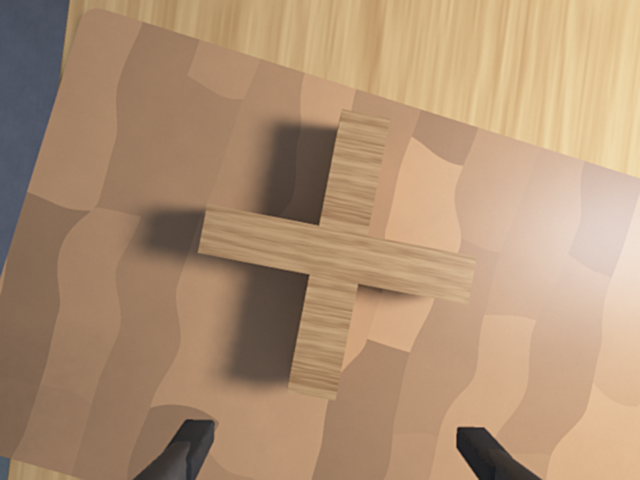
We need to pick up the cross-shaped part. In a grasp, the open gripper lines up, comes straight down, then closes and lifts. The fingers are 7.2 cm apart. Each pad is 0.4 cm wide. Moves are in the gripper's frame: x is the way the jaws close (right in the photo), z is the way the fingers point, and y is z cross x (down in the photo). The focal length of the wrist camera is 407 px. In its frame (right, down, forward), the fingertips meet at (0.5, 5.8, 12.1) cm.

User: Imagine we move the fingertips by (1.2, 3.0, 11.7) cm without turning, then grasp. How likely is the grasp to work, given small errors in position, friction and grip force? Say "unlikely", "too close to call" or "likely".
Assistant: unlikely
